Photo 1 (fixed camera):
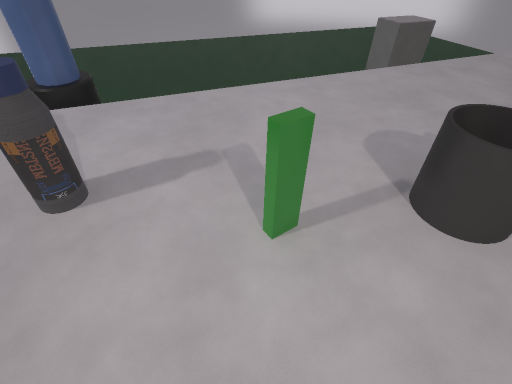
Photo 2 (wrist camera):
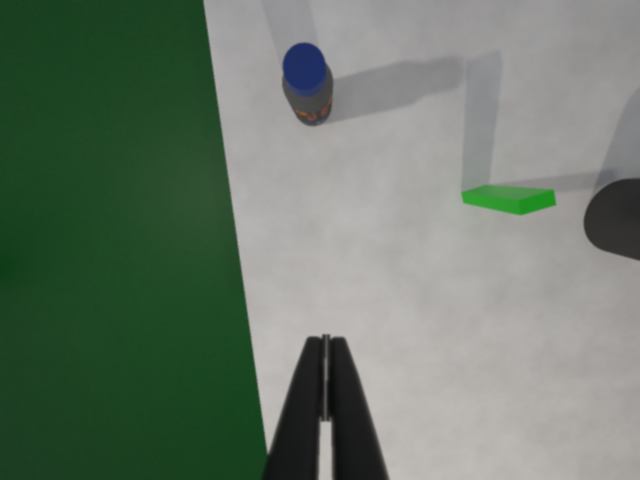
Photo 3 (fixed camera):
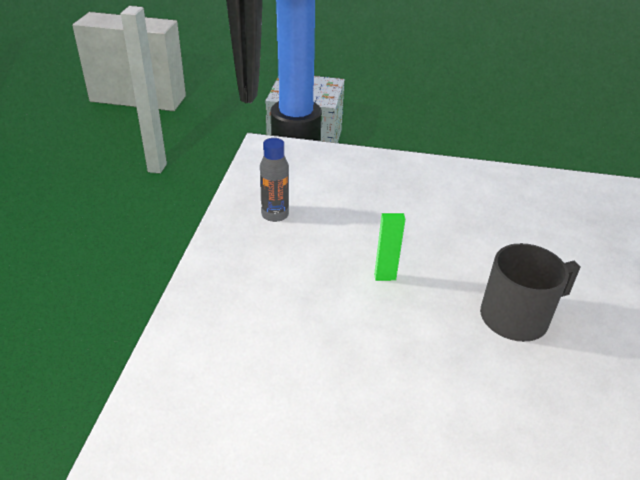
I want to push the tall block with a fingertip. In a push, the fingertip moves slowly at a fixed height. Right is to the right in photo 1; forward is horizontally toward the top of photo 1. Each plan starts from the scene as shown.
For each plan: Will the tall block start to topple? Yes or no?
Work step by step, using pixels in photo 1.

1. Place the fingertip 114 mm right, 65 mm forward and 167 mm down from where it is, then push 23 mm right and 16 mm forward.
Center of mass: (285, 180)
Path: (249, 168) to (286, 153)
The push is 72 mm up, and the edge of the base is 13 mm past the center of mass.
Tipping takes table friction over about 0.2, and most tables have more.
Answer: Yes

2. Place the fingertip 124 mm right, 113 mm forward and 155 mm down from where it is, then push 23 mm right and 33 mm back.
Center of mass: (285, 180)
Path: (264, 114) to (303, 139)
The push is 84 mm up, and the edge of the base is 7 mm past the center of mass.
Tipping takes table friction over about 0.1, and most tables have more.
Answer: Yes
